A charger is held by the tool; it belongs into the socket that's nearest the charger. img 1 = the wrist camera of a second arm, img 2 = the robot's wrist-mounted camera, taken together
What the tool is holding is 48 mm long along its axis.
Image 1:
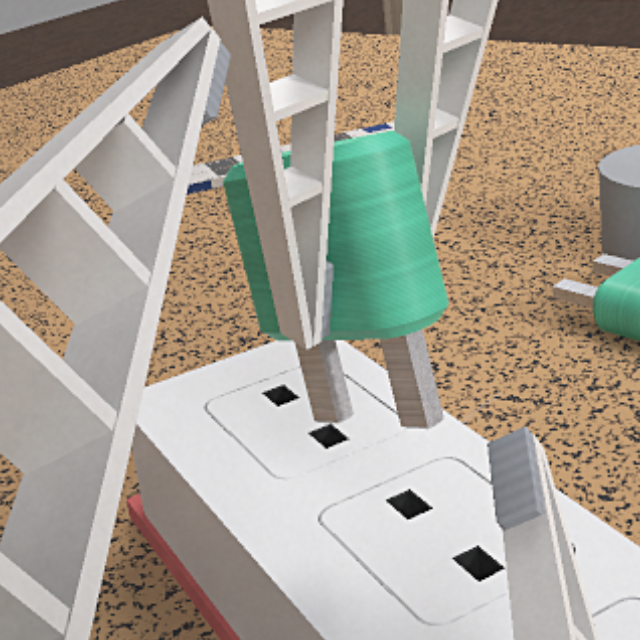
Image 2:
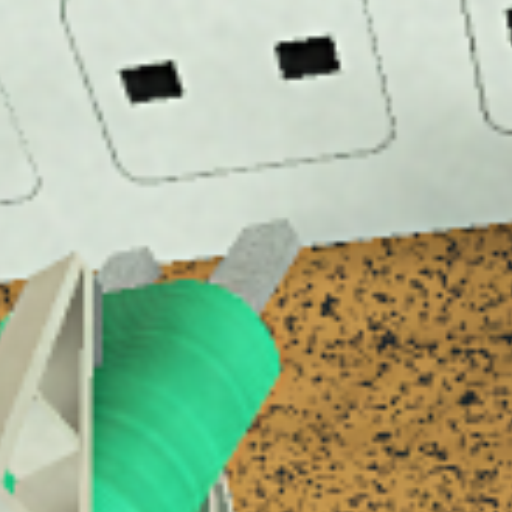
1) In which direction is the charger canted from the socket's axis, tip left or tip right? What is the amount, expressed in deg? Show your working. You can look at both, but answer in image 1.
Tip at (377, 422)
30 mm back along its center line: (335, 253)
If it were straight, that would be at (360, 262)
The difference has a component of 25.6 px left
At about 6.01 px/mm, that's 25.6 / 6.01 = 4.3 mm
Its back end leans asin(4.3 / 30) = 8° that way, so its tip points right
So: right, 8 deg
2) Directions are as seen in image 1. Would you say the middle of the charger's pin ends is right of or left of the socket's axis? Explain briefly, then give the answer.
Tip at (377, 422), socket at (442, 532)
Gap along the axis ≈ 25.9 mm
Pushed straight in, it lands at (390, 549)
Its miss has a component of 52.9 px left
Scale that way ≈ 5.56 px/mm
Offset = 52.9 / 5.56 = 9.5 mm
So: left
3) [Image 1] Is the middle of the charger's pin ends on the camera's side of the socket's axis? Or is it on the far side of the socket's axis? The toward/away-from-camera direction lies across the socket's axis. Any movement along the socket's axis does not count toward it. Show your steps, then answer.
Image 1: tip at (377, 422), socket at (442, 532)
Image 2: tip at (204, 247), socket at (228, 70)
Let g be the gap along the axis, d the offset away from image 1's camera, and s the offset to the right in image 1
s ≈ -9.5 mm
In image 1 it looks 18.7 mm out along the axis: 0.81 g + 0.59 d + 0.02 s = 18.7
In image 2 it looks 3.2 mm across the axis (right is positive): -1.0 d + 0.02 s = 3.2
Solving: g = 25.8 mm, d = -3.4 mm
So: camera's side
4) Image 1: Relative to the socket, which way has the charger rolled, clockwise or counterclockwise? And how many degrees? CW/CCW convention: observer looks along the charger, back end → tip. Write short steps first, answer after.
Across its tip, its midline runs from (369, 427) to (385, 418)
Matched to the socket, that would run from (367, 426) to (387, 418)
So it's rolled about 16° counterclockwise
So: counterclockwise, 16 deg
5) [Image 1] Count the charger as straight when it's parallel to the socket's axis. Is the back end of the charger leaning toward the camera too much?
No
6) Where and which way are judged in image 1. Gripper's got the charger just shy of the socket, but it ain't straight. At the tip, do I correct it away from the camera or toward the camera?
Away
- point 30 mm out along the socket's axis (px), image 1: (429, 386)
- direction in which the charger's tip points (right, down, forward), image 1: [0.24, 0.97, 0.07]
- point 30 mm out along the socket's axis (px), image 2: (190, 199)
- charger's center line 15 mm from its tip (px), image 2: (147, 327)
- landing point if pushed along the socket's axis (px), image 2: (234, 133)
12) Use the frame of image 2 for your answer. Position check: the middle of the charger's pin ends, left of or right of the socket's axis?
right
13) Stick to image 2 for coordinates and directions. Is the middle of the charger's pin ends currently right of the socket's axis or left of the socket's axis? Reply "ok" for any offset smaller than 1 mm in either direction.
right
